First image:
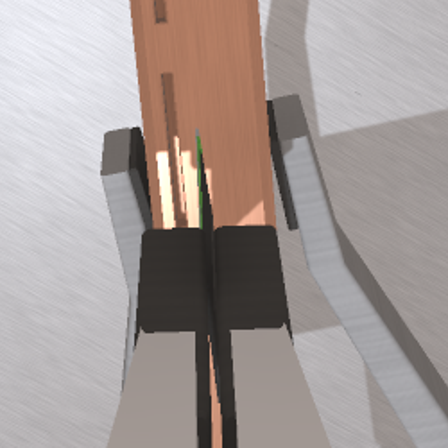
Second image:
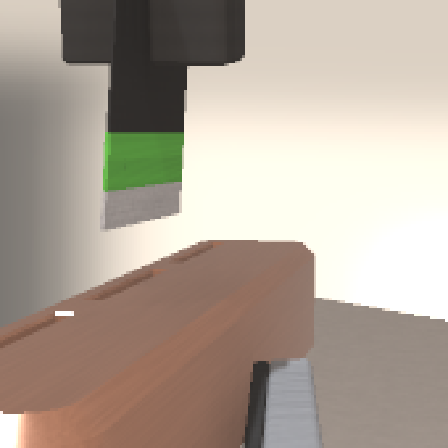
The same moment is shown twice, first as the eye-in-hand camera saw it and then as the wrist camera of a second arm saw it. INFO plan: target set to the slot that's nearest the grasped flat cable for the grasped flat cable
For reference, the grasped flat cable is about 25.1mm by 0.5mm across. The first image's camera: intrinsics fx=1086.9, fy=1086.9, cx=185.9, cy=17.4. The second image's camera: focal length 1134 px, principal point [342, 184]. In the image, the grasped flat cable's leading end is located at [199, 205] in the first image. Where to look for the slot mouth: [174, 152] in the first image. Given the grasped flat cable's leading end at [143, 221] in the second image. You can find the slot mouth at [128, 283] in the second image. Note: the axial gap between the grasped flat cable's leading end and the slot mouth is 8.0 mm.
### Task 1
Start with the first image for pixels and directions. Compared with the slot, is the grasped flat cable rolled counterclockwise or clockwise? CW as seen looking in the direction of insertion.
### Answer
clockwise
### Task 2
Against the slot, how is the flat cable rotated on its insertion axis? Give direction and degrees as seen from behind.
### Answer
Clockwise 3.0°
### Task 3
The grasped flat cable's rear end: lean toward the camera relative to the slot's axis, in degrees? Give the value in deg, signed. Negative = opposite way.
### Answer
+0.5
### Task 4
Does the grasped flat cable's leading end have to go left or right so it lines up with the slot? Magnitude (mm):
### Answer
left, 4.3 mm
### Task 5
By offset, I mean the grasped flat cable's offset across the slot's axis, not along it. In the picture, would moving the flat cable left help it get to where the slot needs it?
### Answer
Yes
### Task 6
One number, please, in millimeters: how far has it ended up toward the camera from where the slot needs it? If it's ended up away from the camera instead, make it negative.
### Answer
-5.7 mm
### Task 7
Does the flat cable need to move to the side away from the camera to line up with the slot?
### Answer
No
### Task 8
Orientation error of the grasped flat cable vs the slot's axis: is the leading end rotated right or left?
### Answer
left
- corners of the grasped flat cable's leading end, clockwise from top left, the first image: [195, 131], [198, 131], [204, 276], [201, 276]
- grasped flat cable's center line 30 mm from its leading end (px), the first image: [213, 293]
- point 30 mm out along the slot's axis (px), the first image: [169, 228]
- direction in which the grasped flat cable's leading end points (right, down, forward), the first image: [-0.04, -0.21, 0.98]
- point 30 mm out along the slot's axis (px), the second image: [129, 28]
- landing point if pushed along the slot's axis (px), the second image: [143, 291]
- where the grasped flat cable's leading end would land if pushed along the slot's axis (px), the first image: [199, 186]
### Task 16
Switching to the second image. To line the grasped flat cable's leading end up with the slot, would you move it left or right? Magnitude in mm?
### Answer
left, 1.7 mm
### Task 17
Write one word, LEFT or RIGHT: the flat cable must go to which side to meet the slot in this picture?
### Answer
LEFT
